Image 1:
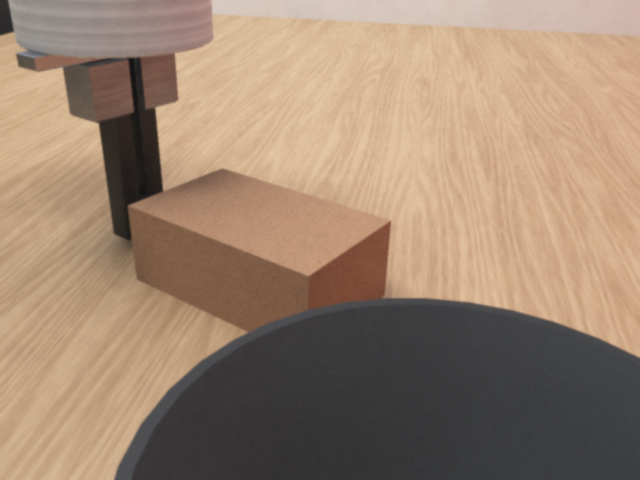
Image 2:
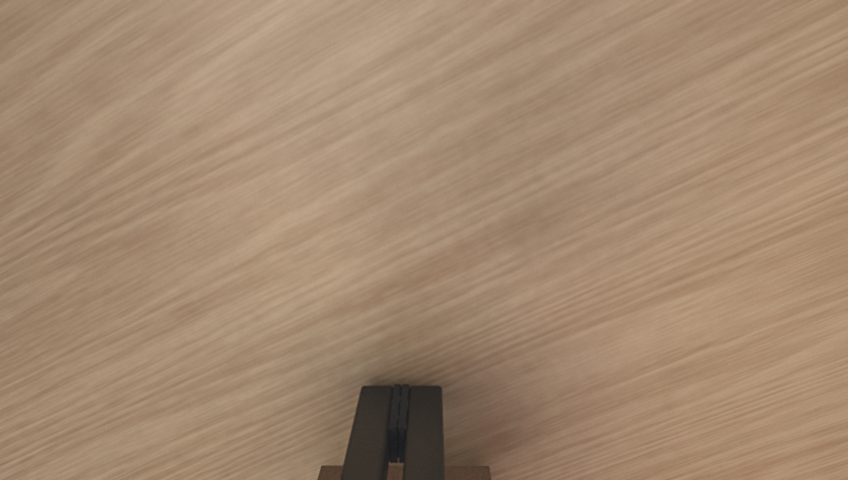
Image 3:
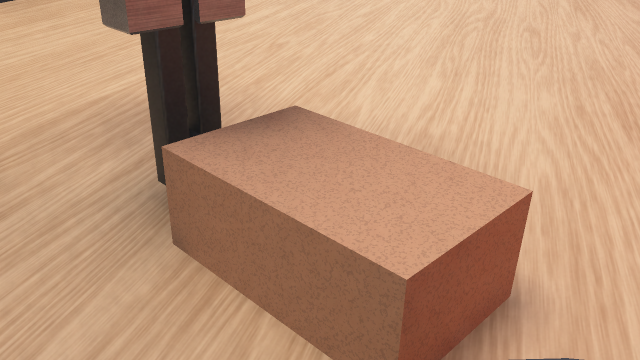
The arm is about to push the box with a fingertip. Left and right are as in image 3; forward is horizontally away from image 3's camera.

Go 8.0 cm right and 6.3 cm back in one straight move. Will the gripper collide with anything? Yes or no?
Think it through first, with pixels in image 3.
Path of the gripper's tip: [192, 177] to [409, 273]
Height above the table: 0.4 cm to 0.4 cm
After 2.5 cm, a finger hits the box at [232, 125].
Answer: Yes
